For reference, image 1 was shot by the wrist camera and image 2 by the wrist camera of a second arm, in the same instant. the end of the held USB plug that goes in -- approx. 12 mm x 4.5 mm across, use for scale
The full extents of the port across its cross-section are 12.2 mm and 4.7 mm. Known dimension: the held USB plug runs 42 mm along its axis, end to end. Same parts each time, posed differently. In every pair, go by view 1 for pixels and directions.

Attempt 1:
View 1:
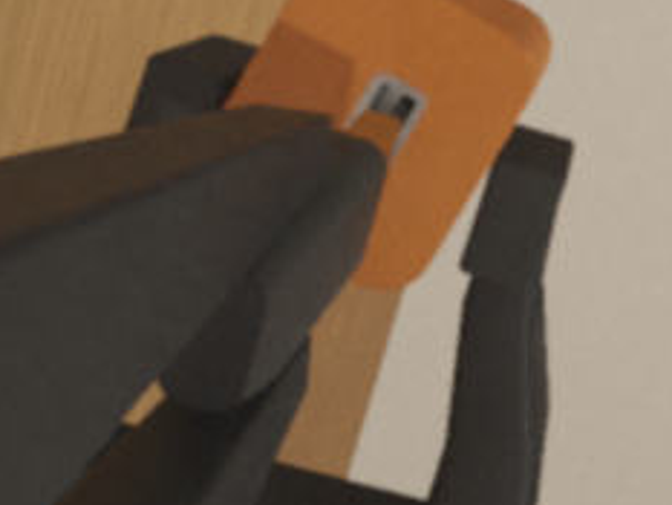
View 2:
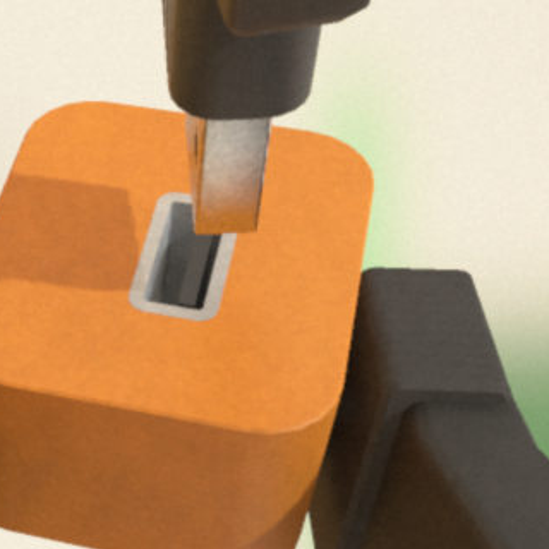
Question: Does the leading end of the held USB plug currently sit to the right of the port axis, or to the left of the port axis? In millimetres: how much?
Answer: 1.4 mm right

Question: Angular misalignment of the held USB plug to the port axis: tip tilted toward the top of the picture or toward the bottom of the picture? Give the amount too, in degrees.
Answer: 4 deg up

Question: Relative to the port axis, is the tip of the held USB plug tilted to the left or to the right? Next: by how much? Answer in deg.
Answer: 4 deg right

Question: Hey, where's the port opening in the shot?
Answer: (374, 134)

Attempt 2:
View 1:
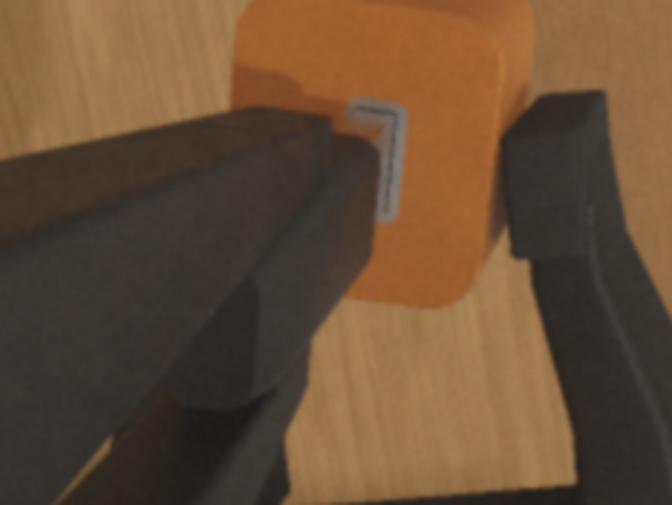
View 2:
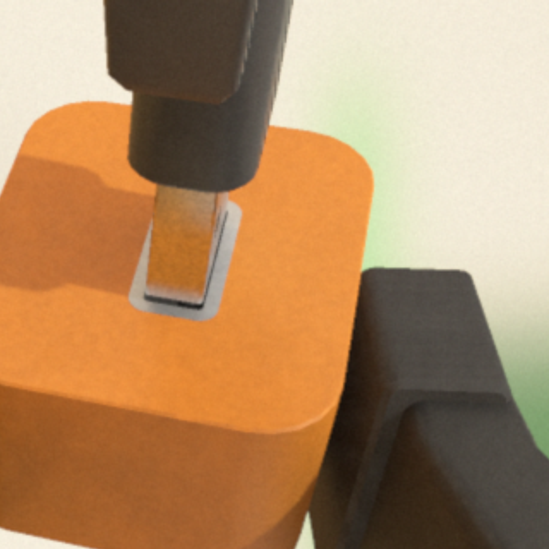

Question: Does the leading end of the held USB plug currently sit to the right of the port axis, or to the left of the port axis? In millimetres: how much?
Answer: 0.0 mm

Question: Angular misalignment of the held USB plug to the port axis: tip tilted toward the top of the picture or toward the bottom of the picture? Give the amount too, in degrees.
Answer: 0 deg

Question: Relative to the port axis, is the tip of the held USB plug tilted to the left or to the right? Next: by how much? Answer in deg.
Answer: 0 deg

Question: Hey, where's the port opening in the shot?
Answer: (371, 160)

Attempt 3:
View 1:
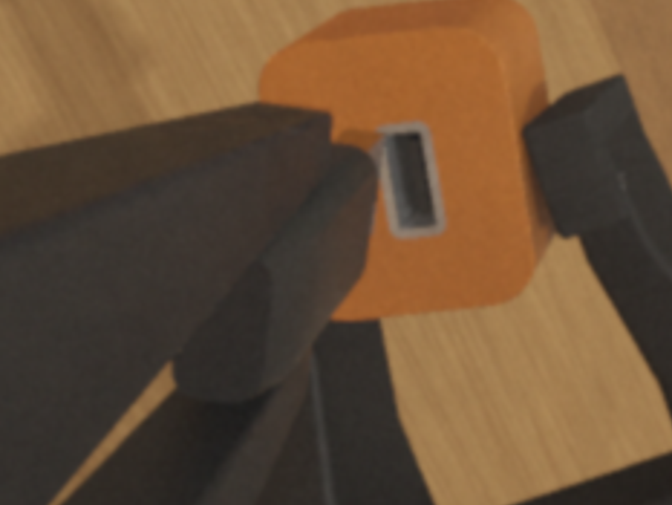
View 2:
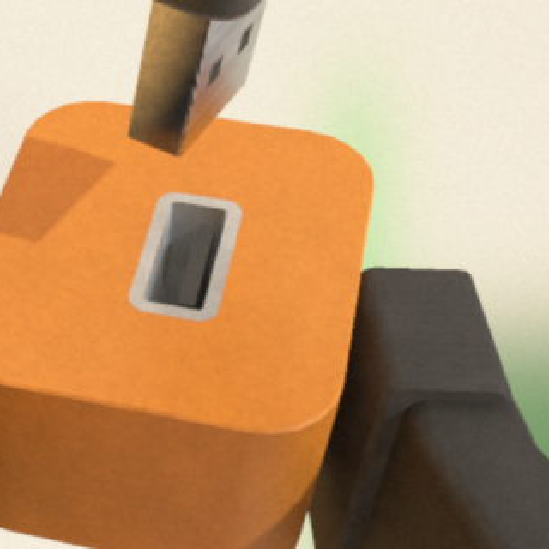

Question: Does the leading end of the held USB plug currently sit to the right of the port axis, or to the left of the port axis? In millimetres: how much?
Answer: 2.2 mm left

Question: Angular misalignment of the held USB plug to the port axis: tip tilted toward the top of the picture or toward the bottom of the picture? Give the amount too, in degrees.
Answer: 4 deg down

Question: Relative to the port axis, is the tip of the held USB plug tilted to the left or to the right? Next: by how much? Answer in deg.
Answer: 5 deg left

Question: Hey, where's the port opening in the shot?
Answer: (410, 180)
